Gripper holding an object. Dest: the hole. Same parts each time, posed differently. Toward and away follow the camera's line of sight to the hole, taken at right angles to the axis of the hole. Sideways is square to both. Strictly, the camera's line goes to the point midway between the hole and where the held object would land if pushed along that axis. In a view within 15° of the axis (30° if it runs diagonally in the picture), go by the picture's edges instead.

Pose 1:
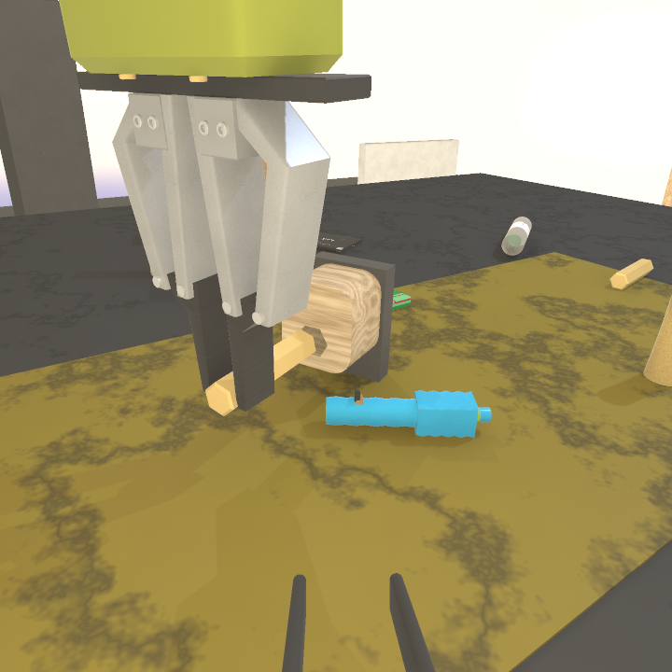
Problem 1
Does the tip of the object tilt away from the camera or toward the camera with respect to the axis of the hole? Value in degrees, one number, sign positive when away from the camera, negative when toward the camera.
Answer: 1
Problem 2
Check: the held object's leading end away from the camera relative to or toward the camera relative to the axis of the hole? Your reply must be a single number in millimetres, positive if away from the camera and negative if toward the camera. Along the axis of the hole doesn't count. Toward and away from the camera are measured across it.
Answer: -1.8
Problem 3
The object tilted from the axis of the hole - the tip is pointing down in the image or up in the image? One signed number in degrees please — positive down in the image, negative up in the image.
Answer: 0
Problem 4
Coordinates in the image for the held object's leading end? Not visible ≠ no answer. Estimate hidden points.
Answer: [304, 342]
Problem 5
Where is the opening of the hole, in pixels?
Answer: [311, 341]
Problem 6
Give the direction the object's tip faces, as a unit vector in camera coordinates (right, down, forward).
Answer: [0.48, -0.34, 0.81]
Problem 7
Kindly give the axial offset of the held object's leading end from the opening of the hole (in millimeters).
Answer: 7.4 mm

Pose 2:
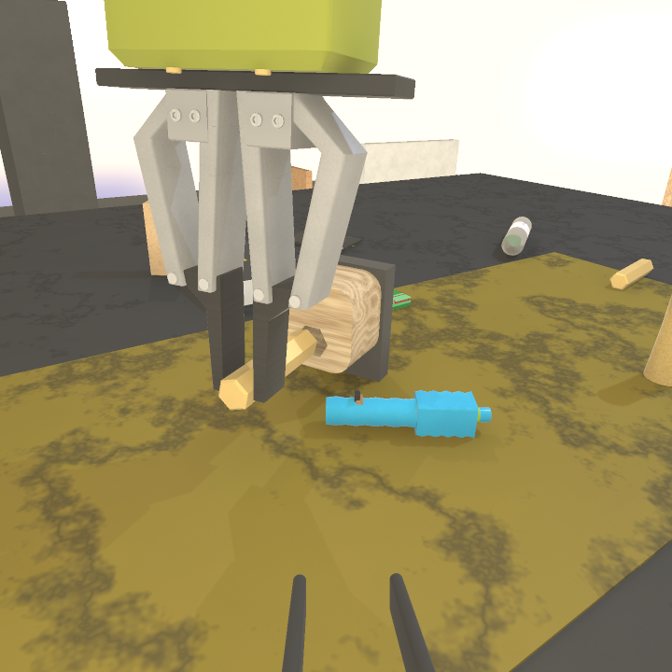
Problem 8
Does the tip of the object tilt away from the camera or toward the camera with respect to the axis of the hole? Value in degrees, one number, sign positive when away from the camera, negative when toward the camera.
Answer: 6
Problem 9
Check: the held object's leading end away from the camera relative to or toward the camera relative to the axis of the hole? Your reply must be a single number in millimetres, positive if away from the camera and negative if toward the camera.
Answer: 1.2
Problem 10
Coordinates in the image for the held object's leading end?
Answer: [305, 341]
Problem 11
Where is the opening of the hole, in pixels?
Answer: [311, 341]
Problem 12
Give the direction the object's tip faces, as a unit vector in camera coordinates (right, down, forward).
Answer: [0.41, -0.32, 0.85]
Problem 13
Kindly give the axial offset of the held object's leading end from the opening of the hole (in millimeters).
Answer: 3.1 mm

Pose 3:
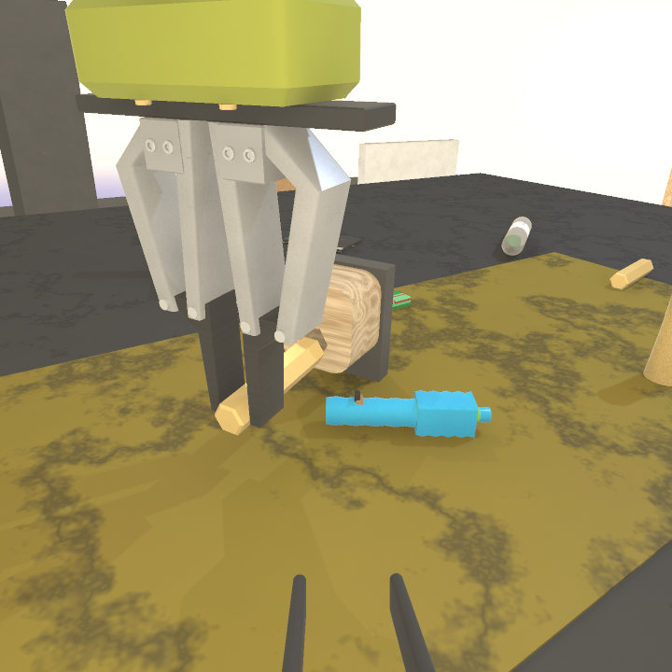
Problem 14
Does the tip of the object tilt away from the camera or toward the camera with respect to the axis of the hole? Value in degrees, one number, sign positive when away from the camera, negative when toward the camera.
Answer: -3
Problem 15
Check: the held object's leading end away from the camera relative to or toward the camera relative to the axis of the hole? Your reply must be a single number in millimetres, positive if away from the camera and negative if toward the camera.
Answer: -3.4
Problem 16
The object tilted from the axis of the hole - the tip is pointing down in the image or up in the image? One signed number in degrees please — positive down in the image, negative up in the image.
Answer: -4
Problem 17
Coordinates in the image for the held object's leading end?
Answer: [312, 349]
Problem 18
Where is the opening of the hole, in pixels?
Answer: [311, 341]
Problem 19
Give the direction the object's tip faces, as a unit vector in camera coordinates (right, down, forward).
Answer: [0.49, -0.42, 0.76]
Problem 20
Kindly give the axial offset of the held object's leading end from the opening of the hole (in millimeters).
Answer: 7.2 mm

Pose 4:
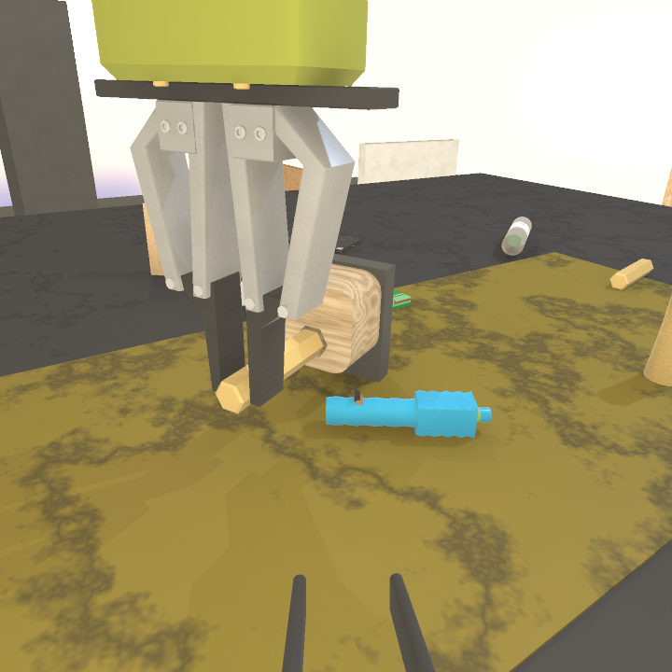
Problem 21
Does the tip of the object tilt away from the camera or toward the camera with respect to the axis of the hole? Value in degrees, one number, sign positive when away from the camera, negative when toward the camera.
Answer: 0
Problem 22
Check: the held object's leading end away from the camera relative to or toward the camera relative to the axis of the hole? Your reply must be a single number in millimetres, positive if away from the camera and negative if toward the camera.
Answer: 0.0
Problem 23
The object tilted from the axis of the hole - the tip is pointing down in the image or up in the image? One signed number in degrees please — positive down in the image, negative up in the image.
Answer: 0
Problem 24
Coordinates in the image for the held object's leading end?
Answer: [311, 341]
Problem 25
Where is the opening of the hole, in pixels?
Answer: [311, 341]
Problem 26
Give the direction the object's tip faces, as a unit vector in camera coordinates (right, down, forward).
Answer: [0.49, -0.35, 0.79]
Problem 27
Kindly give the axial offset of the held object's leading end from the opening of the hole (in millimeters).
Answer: 0.1 mm

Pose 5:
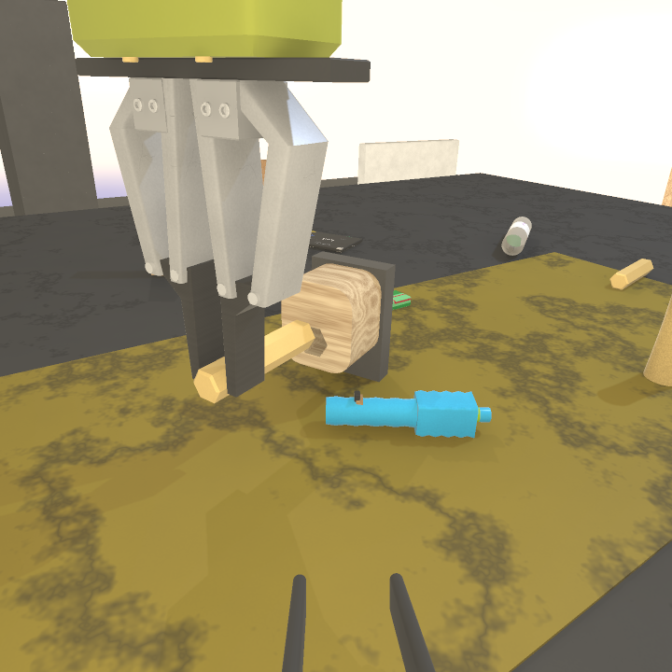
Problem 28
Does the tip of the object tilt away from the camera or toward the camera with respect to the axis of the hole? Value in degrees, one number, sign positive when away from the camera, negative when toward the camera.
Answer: -4
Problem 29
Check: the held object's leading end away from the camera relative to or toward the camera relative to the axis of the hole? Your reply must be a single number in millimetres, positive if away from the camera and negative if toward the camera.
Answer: -4.8
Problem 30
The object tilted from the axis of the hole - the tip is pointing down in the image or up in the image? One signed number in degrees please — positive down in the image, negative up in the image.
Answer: 3
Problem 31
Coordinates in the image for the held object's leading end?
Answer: [304, 333]
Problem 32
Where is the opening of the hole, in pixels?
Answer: [311, 341]
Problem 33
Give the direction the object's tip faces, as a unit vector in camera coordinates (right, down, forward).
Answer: [0.57, -0.34, 0.75]
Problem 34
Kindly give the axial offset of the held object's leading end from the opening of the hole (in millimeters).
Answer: 7.2 mm

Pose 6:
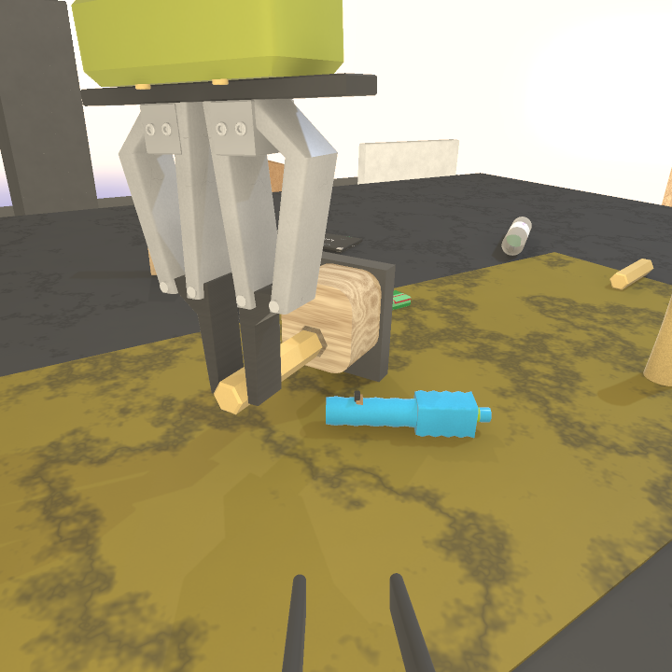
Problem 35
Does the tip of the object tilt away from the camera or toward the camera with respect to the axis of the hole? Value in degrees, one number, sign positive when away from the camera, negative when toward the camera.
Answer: 0
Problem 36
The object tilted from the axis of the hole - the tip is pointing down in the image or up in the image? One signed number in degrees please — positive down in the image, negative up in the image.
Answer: 0
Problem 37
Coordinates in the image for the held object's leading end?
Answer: [310, 342]
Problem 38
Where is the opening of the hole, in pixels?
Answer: [311, 341]
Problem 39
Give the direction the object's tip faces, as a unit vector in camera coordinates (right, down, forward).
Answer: [0.49, -0.35, 0.80]
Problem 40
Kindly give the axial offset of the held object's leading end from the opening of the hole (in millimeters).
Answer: 1.3 mm

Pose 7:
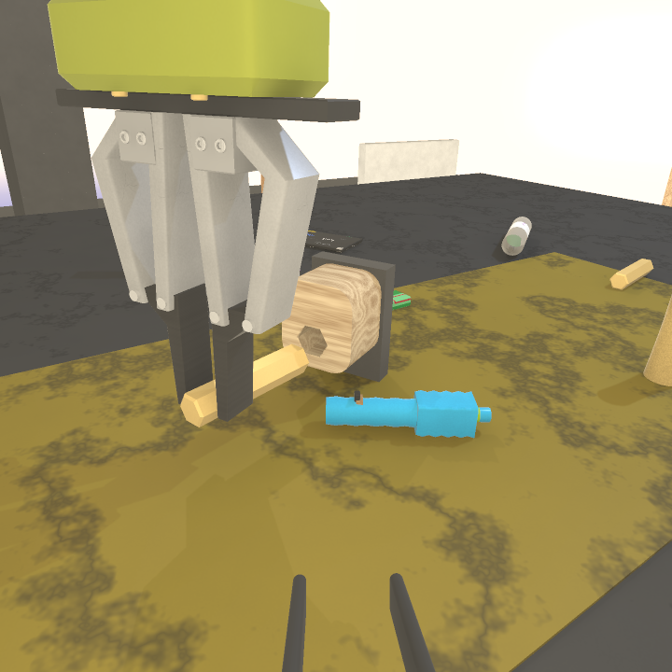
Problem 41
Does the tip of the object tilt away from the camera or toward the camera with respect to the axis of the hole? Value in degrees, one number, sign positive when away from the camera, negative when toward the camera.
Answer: -7
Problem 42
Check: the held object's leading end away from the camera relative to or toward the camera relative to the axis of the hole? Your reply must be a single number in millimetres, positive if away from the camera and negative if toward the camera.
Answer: 2.0
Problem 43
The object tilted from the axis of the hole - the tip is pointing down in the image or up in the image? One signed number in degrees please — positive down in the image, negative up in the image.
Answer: 7
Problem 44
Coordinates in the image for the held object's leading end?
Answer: [299, 357]
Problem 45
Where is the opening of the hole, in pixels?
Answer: [311, 341]
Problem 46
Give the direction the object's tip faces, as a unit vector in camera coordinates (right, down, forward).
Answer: [0.63, -0.31, 0.71]
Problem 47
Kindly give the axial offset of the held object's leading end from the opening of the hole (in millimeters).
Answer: 12.6 mm

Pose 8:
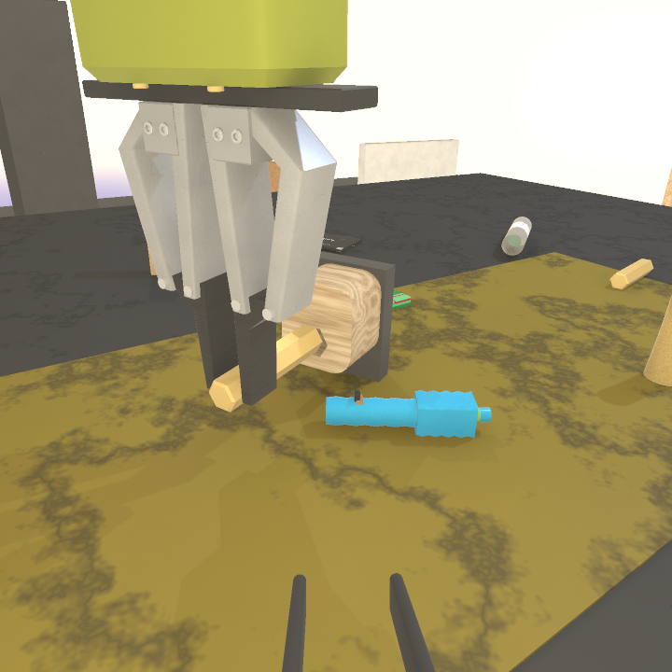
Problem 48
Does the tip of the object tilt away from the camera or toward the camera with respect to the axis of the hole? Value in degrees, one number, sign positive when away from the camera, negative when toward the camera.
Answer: -4
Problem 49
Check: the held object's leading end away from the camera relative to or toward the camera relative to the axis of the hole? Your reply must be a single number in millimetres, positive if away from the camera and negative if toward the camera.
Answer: -1.8
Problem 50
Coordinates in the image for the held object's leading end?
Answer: [311, 337]
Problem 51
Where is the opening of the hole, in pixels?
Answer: [311, 341]
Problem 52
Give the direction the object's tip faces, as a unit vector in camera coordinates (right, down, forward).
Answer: [0.55, -0.38, 0.75]
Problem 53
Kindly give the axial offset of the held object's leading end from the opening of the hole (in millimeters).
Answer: 0.6 mm
